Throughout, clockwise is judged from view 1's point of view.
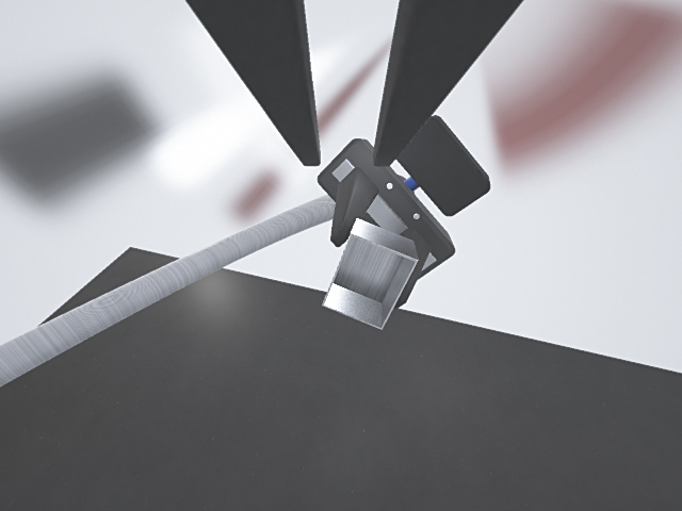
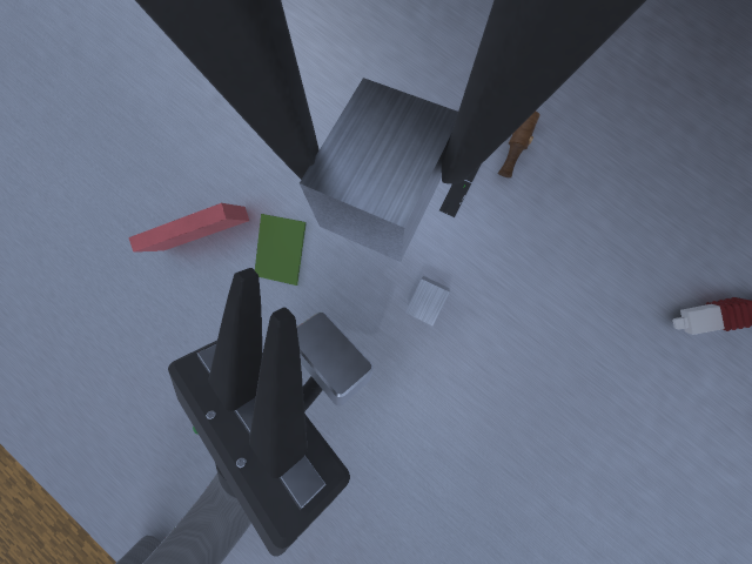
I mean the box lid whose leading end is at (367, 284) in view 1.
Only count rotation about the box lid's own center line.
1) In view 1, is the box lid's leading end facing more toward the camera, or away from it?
Toward
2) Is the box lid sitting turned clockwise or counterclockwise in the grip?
Counterclockwise
